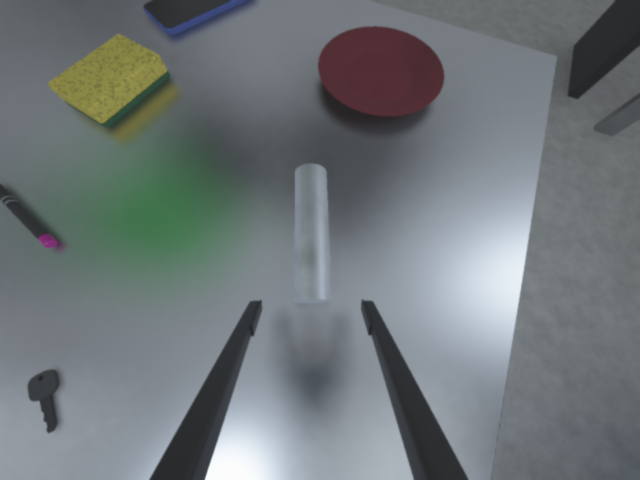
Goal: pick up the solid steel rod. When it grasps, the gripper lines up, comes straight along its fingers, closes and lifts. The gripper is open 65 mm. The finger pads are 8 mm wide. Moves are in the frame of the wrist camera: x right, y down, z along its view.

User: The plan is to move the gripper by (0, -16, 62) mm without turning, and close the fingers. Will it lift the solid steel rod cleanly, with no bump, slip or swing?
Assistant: No
